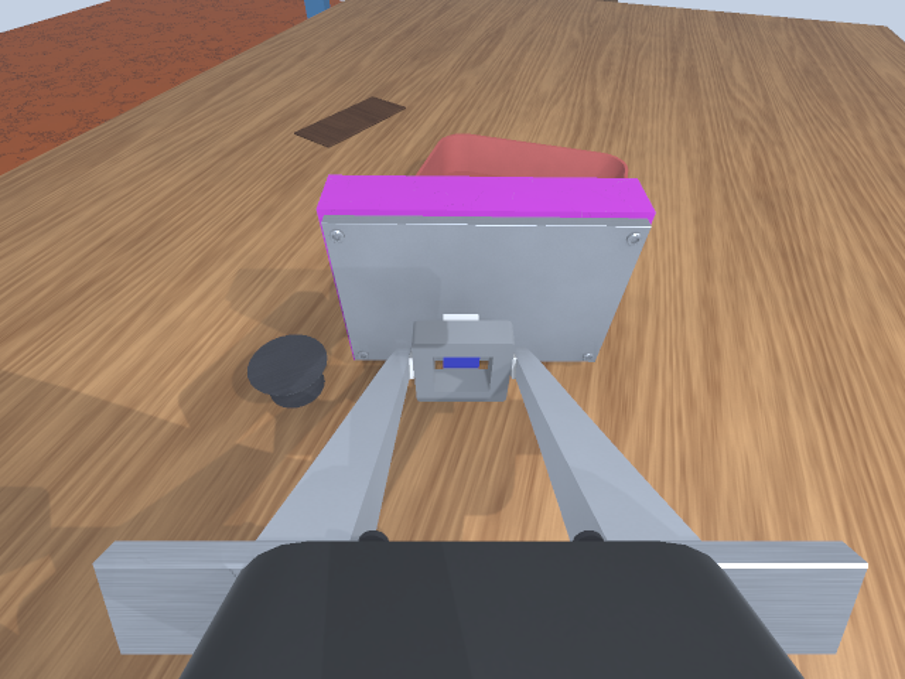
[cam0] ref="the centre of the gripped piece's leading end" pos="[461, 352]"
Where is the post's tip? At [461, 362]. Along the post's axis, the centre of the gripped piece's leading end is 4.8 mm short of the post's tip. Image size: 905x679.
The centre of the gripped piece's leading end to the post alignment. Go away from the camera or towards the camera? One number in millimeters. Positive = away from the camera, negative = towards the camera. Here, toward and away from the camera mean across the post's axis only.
13.6

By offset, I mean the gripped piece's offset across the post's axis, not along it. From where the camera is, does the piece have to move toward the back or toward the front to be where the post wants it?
back

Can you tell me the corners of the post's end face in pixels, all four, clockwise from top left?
[443, 350], [480, 351], [478, 373], [443, 373]

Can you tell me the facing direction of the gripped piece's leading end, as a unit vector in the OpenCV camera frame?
[0.00, -0.76, 0.65]

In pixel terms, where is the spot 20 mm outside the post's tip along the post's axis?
[461, 397]

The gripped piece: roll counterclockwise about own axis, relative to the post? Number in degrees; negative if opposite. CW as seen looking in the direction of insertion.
1

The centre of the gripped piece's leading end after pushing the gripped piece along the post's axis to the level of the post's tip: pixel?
[461, 343]

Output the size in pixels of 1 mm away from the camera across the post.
1.3

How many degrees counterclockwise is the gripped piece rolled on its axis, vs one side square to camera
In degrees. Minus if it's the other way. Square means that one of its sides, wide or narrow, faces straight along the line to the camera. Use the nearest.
-2

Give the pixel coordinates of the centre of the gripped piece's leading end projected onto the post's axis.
[461, 370]
